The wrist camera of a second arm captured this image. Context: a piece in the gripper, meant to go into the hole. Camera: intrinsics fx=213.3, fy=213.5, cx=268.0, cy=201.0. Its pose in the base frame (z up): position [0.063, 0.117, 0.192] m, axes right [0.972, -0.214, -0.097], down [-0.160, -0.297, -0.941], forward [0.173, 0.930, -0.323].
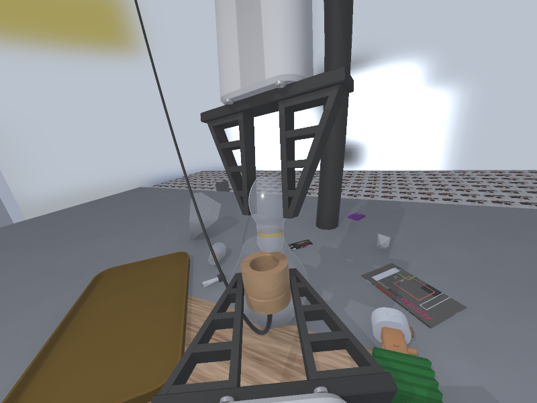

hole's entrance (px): x=264, y=262
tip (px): x=271, y=249
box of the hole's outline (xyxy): [249, 254, 279, 270]
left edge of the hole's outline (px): x=249, y=264
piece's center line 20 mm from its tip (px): x=269, y=216
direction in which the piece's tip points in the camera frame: [0.04, 0.99, 0.09]
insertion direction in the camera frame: [0.11, 0.96, 0.27]
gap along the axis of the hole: 8.3 mm
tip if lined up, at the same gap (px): x=262, y=250
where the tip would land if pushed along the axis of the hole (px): x=272, y=261
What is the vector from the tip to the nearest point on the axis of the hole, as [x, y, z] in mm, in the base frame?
[-4.9, 1.0, 0.0]
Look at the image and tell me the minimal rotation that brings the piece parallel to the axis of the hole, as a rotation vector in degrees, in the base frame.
[9, -6, 0]
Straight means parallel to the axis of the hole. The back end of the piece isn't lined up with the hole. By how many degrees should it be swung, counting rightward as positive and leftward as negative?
-4.4°
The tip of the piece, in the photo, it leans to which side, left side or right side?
left
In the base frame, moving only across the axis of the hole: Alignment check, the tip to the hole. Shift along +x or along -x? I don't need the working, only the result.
-x
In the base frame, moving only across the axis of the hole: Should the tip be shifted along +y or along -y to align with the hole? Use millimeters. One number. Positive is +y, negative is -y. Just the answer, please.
+1.0
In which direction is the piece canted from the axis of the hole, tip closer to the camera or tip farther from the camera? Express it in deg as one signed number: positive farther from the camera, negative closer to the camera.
-9.9
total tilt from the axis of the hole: 10.8 degrees
